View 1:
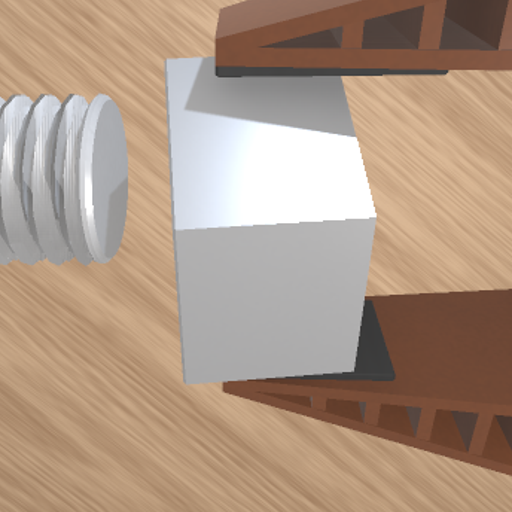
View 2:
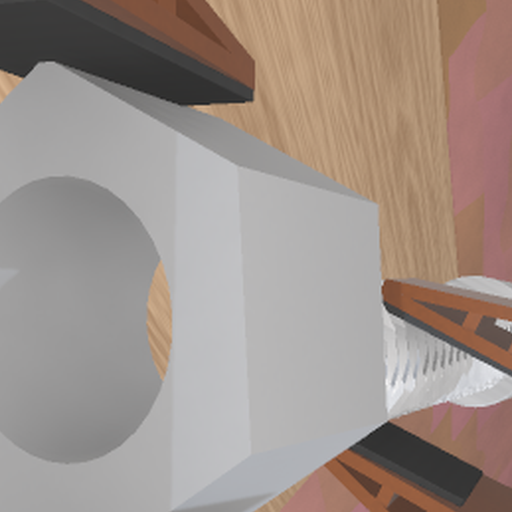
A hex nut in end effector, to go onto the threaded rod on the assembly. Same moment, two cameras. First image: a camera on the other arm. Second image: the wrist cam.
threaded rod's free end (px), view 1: [112, 178]
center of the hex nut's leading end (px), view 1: [174, 215]
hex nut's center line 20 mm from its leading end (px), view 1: [318, 206]
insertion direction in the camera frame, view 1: [-1.00, 0.00, 0.06]
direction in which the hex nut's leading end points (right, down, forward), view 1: [-1.00, 0.06, -0.05]
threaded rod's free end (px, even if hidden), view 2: [260, 359]
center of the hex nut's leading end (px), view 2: [232, 320]
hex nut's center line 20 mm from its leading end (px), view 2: [63, 320]
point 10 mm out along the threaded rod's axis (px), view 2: [207, 363]
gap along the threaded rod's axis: 8.6 mm
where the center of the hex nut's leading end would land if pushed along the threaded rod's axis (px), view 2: [275, 321]
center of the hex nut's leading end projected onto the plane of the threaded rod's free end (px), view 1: [113, 215]
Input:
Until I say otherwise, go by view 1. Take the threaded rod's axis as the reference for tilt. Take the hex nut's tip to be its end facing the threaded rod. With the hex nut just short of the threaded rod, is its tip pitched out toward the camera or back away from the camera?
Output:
Out toward the camera
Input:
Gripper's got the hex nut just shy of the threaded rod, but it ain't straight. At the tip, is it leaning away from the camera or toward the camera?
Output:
Toward
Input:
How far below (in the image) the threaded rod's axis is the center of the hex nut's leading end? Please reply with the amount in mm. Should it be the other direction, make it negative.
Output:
5.1
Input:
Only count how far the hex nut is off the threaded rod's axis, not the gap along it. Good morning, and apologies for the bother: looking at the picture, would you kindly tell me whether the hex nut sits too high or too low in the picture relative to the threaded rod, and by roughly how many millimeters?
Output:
Too low, by 5.1 mm
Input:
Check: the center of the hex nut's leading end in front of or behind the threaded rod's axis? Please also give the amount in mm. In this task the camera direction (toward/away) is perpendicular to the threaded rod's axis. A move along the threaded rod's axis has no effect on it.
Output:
behind, 0.5 mm
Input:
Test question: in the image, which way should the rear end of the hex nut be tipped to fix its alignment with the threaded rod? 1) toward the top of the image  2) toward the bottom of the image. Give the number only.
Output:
2
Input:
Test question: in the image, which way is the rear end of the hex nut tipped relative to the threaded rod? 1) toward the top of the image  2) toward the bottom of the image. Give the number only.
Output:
1
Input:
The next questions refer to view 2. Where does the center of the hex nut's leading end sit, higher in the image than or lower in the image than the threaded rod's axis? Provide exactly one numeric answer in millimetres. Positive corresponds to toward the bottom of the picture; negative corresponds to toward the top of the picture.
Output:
-4.6
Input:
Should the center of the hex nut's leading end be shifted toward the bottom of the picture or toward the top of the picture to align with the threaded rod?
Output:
down
